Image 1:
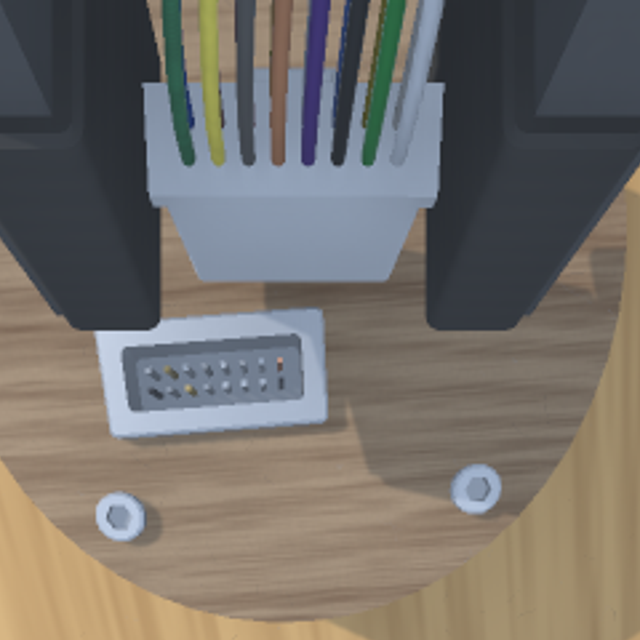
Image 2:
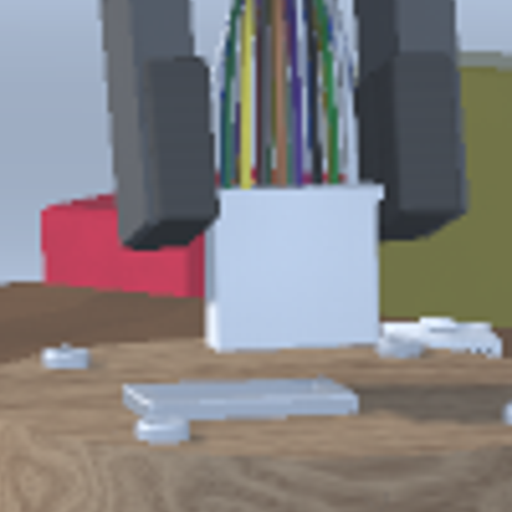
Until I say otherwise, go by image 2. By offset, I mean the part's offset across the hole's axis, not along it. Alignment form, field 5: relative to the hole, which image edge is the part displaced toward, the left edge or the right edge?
Right edge
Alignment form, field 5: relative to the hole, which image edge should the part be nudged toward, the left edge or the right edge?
Left edge
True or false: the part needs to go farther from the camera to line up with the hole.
False
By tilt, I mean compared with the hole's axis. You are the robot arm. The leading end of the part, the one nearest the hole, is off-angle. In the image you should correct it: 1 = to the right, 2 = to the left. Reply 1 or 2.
2
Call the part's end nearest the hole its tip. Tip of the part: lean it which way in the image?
Left
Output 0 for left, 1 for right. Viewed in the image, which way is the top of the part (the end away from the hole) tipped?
0
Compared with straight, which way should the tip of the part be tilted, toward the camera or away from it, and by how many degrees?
Away from the camera, 2°
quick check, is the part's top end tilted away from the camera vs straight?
yes
